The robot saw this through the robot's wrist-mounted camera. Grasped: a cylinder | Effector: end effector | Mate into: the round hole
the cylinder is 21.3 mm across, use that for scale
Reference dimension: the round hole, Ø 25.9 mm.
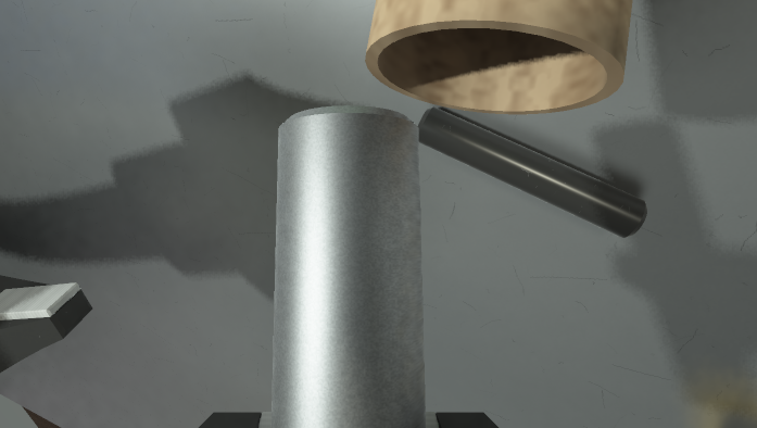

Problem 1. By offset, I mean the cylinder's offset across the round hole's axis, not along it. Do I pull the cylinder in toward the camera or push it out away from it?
Pull it in toward the camera, 14 mm.
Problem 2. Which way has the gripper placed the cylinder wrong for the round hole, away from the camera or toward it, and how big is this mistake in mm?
Away from the camera, 14 mm.
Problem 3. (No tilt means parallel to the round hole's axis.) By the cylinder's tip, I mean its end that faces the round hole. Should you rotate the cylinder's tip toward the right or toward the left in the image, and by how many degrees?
Toward the right, 11°
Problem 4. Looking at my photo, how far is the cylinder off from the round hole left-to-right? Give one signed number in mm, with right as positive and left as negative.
-17 mm
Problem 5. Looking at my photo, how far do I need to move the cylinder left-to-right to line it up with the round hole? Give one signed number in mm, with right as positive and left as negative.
+17 mm
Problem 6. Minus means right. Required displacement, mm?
-17 mm
